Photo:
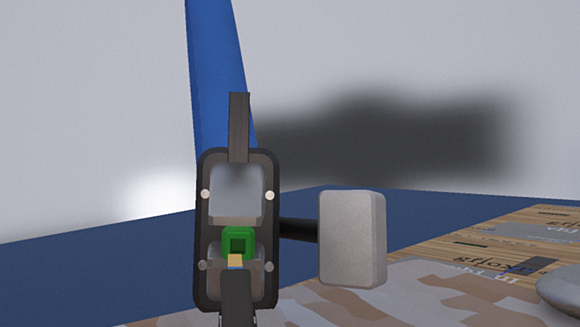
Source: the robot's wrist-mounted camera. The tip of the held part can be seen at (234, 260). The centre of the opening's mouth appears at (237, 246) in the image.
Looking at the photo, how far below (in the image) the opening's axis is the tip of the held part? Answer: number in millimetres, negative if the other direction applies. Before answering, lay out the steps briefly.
Tip at (234, 260), opening at (237, 246)
Gap along the axis ≈ 6.8 mm
Pushed straight in, it lands at (235, 257)
Its miss has a component of 10.8 px down in the image
Scale that way ≈ 3.77 px/mm
Offset = 10.8 / 3.77 = 2.9 mm
Answer: +2.9

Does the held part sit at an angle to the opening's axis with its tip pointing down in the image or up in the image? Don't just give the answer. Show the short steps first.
Tip at (234, 260)
30 mm back along its center line: (237, 323)
If it were straight, that would be at (232, 276)
The difference has a component of 48.1 px down in the image
At about 5.32 px/mm, that's 48.1 / 5.32 = 9.0 mm
Its rear end leans asin(9.0 / 30) = 17° that way, so its tip points up in the image
Answer: Up
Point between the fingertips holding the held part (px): (237, 319)
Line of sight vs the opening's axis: 4°
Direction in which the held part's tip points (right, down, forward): [-0.02, -0.16, 0.99]
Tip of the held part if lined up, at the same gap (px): (237, 248)
